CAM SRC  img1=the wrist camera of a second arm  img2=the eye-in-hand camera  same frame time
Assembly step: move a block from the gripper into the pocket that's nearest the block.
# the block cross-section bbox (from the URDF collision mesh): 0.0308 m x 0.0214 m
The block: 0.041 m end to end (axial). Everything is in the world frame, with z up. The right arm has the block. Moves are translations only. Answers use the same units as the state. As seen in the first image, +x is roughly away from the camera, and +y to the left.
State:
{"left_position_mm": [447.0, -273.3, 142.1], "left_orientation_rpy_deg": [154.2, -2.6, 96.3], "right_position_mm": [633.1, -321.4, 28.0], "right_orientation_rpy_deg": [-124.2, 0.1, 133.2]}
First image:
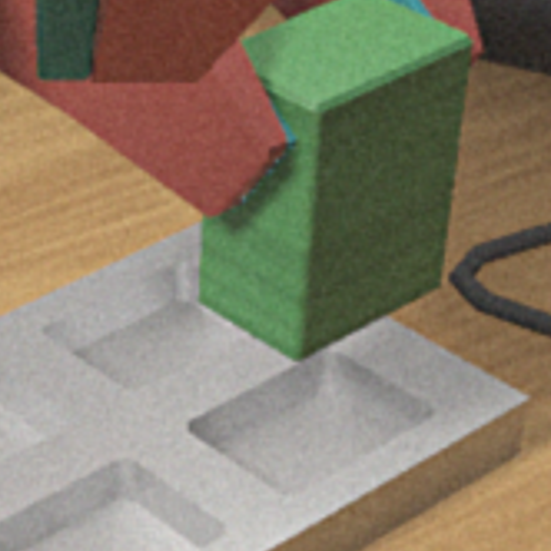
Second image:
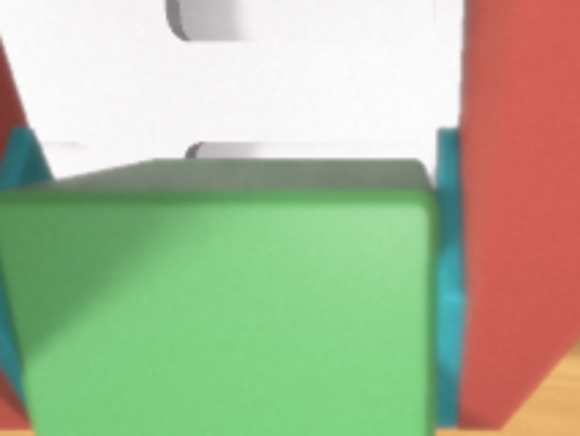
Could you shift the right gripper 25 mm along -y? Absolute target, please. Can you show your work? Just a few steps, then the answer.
Now at [633.1, -321.4, 28.0]
Move by [0.0, -25.0, 0.0]
x: 633.1 + 0.0 = 633.1
y: -321.4 - 25.0 = -346.4
z: 28.0 + 0.0 = 28.0
Answer: [633.1, -346.4, 28.0]

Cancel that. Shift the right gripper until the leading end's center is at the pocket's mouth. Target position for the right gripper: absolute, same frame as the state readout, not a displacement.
[632.8, -321.7, 5.5]
